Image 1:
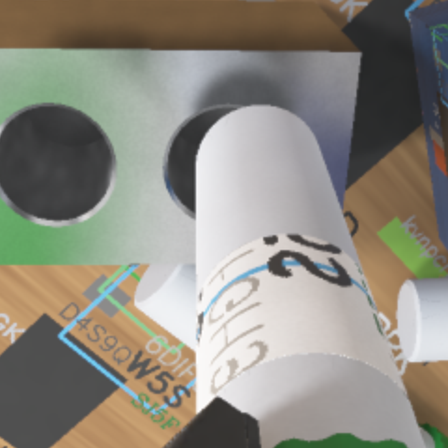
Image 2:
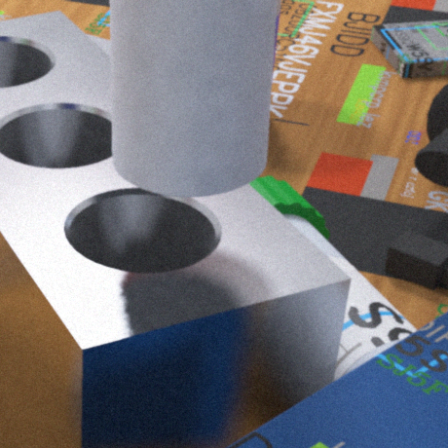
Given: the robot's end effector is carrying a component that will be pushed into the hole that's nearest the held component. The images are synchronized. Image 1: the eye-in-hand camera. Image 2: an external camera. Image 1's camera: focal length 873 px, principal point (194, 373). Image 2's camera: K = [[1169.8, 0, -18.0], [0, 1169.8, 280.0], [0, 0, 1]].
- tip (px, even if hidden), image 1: (258, 166)
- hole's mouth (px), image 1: (225, 167)
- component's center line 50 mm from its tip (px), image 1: (276, 269)
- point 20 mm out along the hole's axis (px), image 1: (232, 198)
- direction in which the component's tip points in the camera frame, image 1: [0.00, -0.55, 0.83]
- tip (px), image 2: (188, 163)
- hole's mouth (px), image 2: (142, 228)
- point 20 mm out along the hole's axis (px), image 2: (146, 134)
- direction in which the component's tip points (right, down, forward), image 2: [0.08, 0.83, 0.55]
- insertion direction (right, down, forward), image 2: [0.04, 0.81, 0.58]
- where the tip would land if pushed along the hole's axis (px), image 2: (183, 236)
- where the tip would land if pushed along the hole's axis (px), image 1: (251, 143)
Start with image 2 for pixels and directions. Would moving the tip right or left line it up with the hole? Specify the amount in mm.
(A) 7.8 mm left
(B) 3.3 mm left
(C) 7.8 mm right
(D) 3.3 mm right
A
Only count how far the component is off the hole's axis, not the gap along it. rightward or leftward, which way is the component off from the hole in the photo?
rightward
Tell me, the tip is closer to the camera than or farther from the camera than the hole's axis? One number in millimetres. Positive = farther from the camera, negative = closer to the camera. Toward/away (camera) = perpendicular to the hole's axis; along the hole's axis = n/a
-2.2
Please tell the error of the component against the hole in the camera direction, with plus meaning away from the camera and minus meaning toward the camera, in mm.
-2.2 mm
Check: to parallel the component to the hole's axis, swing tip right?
no
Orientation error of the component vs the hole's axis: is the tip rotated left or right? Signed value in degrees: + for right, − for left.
2
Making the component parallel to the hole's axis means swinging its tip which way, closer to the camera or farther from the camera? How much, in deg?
farther, 2°
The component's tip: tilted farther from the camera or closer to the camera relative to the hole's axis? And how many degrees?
closer, 2°
